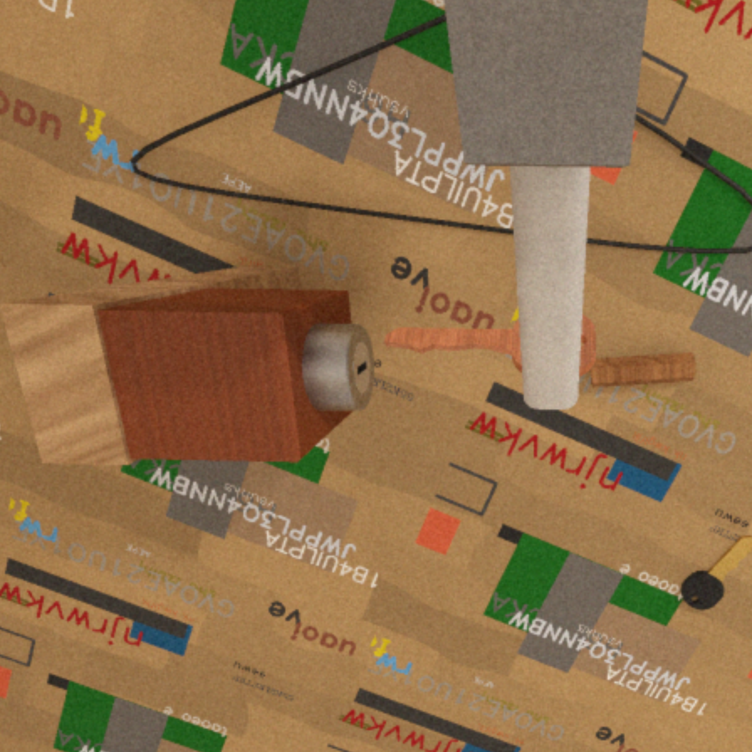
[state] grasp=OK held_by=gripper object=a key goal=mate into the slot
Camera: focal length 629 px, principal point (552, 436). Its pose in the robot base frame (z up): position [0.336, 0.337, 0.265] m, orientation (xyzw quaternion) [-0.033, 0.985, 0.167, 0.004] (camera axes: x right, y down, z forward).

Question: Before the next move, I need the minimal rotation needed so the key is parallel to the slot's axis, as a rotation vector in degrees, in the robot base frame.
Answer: [0, 0, 0]
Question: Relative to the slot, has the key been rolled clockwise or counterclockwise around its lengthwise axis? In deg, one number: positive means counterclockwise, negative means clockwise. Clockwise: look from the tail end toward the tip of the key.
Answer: 36
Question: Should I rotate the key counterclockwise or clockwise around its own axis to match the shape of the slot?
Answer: clockwise
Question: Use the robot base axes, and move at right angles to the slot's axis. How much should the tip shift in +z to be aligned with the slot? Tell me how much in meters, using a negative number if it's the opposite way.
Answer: -0.0007
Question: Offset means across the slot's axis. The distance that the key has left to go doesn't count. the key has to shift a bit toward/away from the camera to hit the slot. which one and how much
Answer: away, 2.3 mm
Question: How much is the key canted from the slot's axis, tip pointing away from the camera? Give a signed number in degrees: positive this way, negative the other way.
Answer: 0
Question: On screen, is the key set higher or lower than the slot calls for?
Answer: higher
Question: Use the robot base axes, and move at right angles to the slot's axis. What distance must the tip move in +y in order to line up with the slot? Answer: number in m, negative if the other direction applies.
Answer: 0.0077
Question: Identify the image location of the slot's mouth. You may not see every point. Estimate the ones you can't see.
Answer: (362, 367)
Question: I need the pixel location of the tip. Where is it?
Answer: (385, 340)
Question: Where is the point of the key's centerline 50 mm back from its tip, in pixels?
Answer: (573, 343)
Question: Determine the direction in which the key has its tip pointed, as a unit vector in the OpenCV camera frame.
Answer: [-1.00, -0.02, 0.01]
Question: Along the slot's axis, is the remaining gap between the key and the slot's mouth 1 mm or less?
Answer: no
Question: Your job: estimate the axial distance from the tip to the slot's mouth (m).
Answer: 0.0073 m
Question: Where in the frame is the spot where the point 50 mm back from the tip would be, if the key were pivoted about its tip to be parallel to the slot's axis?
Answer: (573, 343)
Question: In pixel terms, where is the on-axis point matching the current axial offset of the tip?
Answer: (388, 368)
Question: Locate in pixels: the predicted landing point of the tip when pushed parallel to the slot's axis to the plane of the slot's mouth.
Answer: (358, 340)
